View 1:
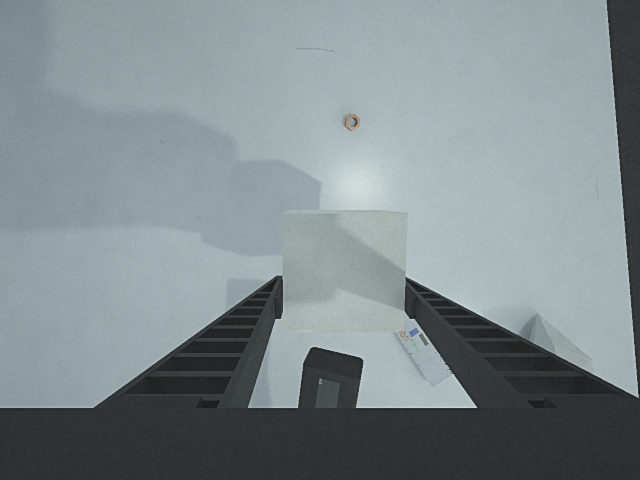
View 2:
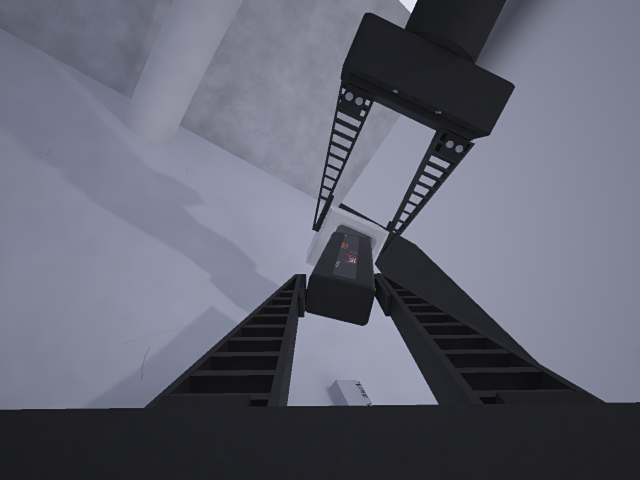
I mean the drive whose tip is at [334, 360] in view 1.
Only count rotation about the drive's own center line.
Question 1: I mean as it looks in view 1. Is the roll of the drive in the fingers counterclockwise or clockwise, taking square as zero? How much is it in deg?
11.4 degrees counterclockwise
